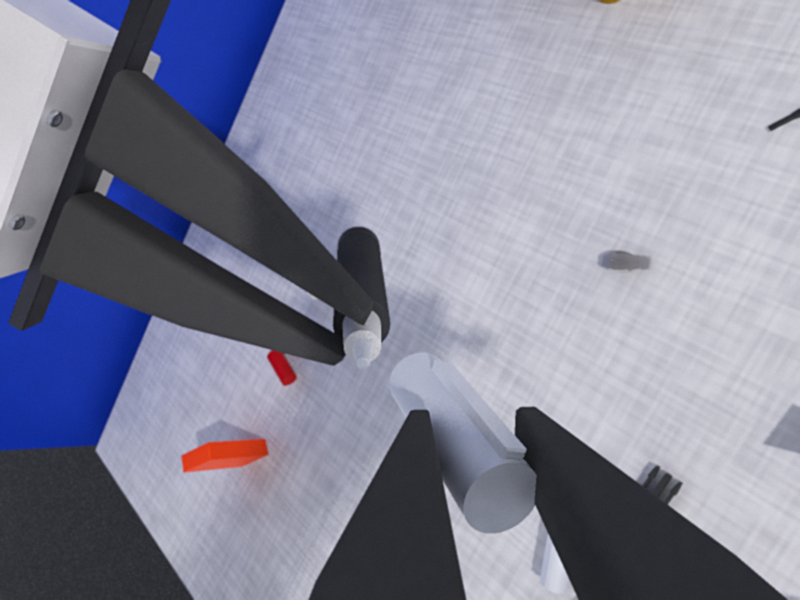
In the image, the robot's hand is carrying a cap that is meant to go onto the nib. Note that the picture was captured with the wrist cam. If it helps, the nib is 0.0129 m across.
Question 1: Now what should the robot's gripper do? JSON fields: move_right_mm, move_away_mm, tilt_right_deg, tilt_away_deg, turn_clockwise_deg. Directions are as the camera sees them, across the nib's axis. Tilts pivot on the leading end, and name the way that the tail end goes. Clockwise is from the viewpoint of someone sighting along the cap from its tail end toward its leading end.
{"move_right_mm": -14.8, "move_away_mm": 1.8, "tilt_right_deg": -13, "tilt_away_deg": 2, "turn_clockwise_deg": 0}
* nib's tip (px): (363, 363)
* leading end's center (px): (417, 379)
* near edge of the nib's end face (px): (362, 357)
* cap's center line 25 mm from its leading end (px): (452, 428)
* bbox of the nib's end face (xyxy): [356, 357, 369, 369]
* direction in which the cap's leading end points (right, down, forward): [-0.28, -0.32, 0.90]
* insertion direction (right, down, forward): [-0.06, -0.38, 0.92]
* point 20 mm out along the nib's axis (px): (364, 400)
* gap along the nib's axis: 15.7 mm
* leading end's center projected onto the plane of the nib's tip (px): (412, 352)
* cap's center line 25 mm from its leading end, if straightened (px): (428, 435)
